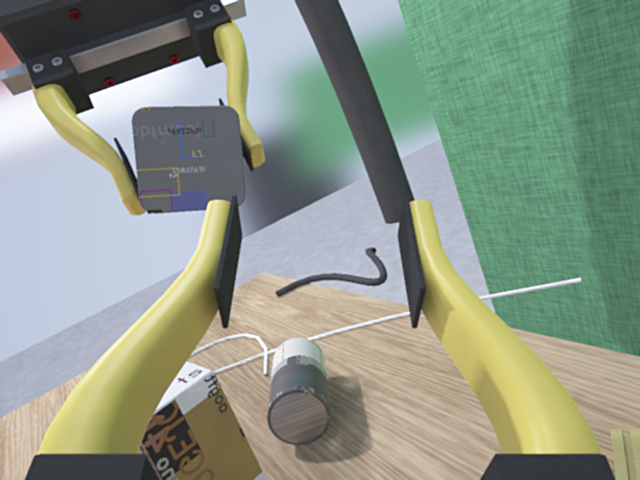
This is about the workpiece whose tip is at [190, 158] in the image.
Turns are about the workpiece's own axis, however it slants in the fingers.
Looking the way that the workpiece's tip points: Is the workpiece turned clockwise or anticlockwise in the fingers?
Anticlockwise

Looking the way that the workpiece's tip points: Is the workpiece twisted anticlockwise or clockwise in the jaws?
Anticlockwise

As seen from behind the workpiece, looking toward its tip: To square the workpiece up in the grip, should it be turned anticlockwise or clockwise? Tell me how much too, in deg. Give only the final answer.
19° clockwise
